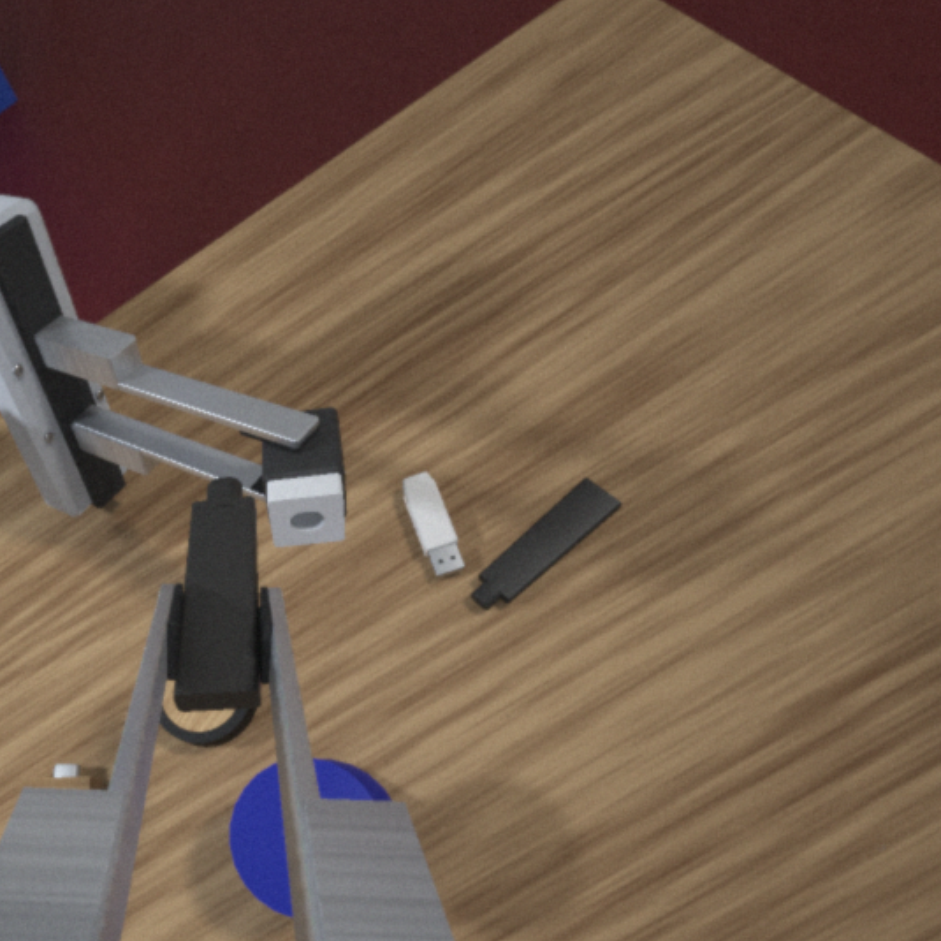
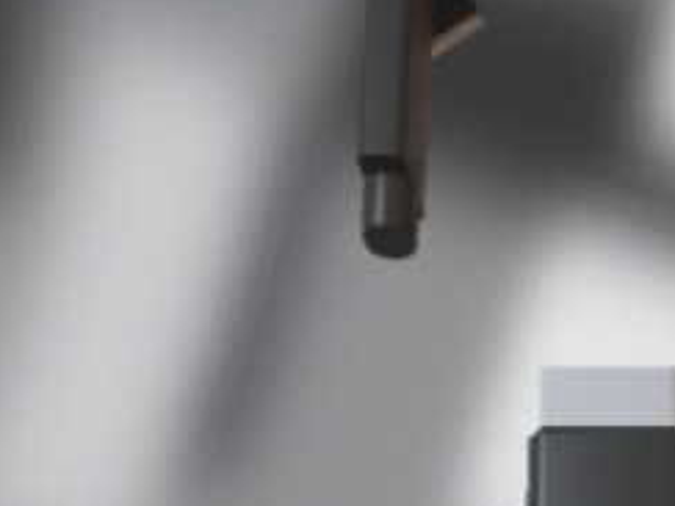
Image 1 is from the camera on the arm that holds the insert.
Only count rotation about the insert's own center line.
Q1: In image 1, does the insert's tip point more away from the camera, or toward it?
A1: away
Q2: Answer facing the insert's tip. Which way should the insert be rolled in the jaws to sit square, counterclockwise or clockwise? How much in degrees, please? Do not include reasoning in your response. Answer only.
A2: counterclockwise, 10°
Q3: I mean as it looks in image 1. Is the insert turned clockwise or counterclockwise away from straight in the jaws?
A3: counterclockwise
